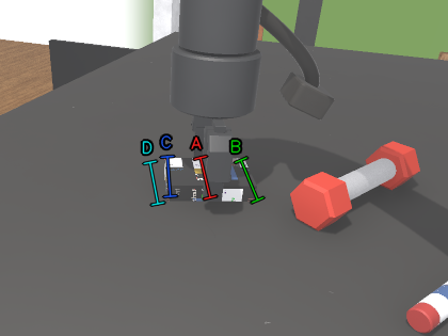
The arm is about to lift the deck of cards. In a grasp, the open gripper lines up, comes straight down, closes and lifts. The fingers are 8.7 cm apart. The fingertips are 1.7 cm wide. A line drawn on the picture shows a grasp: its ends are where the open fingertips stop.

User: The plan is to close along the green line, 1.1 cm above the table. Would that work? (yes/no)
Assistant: yes
